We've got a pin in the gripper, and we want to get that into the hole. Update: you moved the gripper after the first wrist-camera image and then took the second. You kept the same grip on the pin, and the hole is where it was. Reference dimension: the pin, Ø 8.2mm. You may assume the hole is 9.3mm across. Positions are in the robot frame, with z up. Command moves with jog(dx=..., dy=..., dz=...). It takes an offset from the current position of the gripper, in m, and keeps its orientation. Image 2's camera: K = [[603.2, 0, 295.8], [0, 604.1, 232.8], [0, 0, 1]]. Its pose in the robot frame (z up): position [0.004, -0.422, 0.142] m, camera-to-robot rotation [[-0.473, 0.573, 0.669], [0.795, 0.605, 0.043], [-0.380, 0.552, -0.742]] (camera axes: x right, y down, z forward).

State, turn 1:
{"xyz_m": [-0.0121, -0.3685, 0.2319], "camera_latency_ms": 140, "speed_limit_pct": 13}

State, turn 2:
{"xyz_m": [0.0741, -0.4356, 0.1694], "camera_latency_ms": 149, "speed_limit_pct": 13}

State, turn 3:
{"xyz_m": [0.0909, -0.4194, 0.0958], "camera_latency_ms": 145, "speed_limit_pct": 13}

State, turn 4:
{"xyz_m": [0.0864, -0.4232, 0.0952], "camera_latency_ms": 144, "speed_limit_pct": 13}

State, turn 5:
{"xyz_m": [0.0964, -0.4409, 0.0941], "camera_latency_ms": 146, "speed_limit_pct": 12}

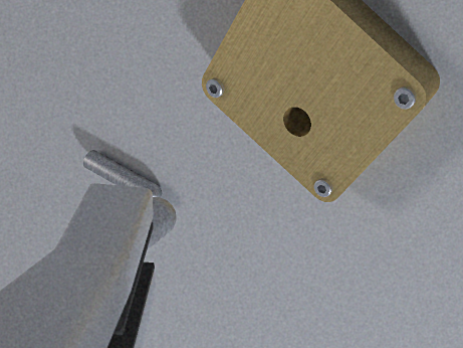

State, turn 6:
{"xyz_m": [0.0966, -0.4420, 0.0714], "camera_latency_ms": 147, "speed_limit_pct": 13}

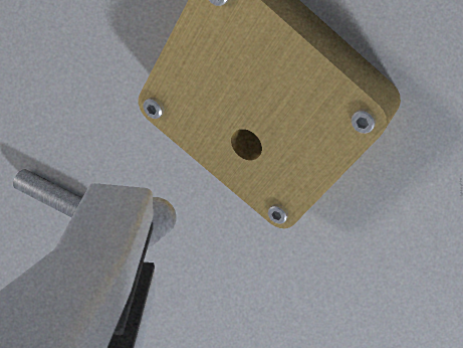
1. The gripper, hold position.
jog(dx=0.0000, dy=0.0000, dz=0.0000)
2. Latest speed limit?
13%
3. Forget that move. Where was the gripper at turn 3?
[0.0909, -0.4194, 0.0958]
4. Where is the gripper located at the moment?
[0.0966, -0.4420, 0.0714]
